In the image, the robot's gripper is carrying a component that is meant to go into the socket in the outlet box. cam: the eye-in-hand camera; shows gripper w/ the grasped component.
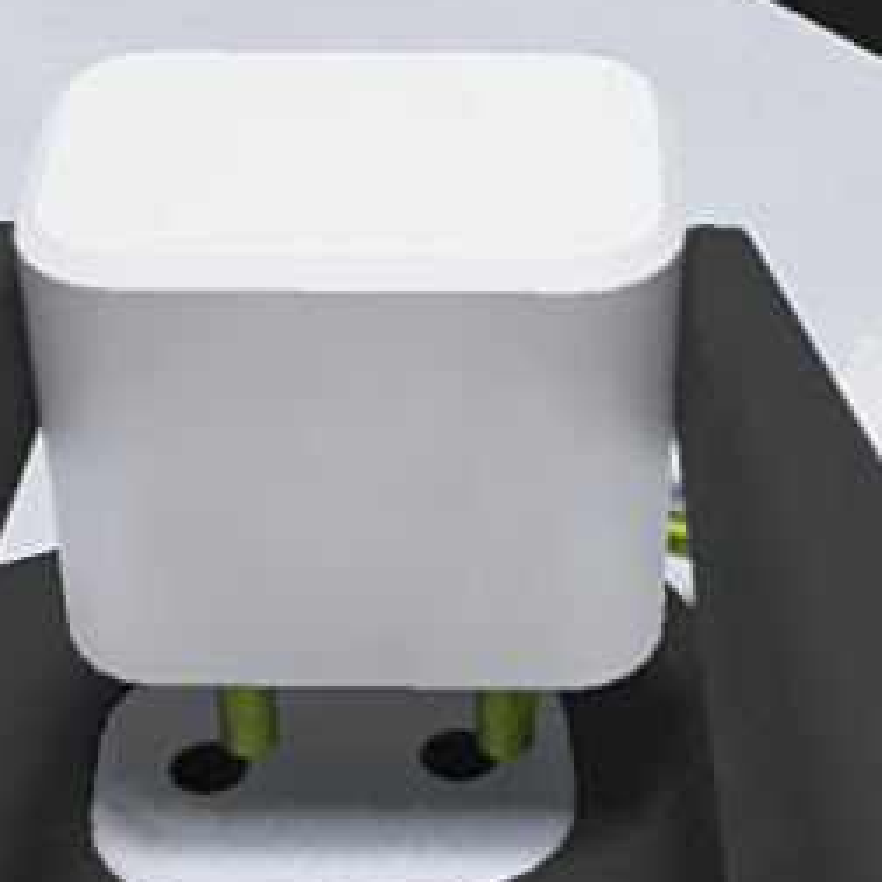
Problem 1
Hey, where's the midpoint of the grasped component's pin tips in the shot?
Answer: (377, 739)

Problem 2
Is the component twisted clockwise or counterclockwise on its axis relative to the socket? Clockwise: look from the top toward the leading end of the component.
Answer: clockwise

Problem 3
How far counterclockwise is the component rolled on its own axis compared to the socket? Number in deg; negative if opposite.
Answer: -4

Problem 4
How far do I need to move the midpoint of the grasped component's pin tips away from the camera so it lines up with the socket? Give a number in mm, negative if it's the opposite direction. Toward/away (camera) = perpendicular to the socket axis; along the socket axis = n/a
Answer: 2.8

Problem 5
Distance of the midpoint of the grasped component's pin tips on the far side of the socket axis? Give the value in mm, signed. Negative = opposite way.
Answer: -2.8

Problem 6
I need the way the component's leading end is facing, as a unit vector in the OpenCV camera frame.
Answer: [0.01, 0.81, 0.58]

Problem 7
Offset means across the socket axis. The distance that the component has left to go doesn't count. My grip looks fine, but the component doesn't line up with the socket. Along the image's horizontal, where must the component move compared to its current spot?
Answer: To the left of it.

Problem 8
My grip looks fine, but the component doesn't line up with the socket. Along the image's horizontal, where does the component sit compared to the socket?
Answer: To the right of it.

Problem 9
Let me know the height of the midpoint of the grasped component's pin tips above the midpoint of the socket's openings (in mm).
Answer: 4.0 mm

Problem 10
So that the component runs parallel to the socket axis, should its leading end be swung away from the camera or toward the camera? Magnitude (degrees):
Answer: toward, 9°

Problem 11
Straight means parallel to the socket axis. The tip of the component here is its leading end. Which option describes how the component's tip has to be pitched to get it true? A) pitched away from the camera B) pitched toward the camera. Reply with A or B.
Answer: B

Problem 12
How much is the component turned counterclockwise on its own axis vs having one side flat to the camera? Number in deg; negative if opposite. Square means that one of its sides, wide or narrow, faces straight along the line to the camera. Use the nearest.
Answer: -5

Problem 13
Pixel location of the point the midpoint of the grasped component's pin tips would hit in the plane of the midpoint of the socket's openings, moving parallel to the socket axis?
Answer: (380, 782)

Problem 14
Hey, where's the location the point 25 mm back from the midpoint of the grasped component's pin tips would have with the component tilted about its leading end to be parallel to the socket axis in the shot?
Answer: (363, 455)

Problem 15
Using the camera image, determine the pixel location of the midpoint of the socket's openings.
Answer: (334, 760)

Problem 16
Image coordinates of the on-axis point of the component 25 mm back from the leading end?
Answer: (368, 489)
